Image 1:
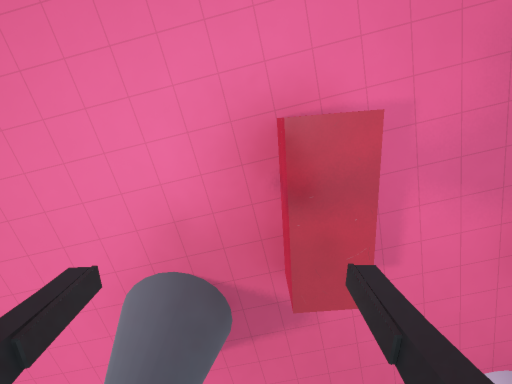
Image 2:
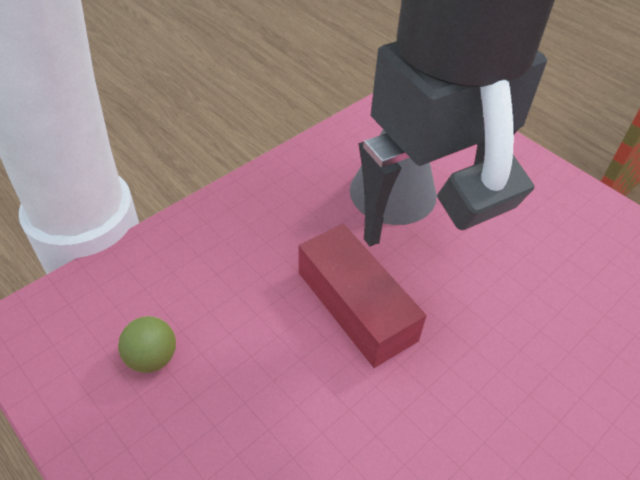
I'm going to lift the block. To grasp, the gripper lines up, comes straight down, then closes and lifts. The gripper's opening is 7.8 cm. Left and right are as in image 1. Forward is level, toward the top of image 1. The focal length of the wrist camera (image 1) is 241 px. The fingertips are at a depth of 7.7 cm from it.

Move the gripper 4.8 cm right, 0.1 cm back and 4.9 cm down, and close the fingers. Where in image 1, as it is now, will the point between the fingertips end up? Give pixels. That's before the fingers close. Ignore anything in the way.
(327, 218)

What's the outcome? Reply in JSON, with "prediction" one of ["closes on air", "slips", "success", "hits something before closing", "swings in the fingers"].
{"prediction": "success"}

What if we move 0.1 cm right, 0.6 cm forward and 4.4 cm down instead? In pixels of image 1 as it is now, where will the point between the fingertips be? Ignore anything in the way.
(237, 208)

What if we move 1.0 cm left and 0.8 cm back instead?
(194, 295)

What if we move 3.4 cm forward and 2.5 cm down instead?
(228, 156)

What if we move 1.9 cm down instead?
(229, 244)

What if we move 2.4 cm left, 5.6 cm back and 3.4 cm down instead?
(188, 327)

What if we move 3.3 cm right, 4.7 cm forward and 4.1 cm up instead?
(481, 123)
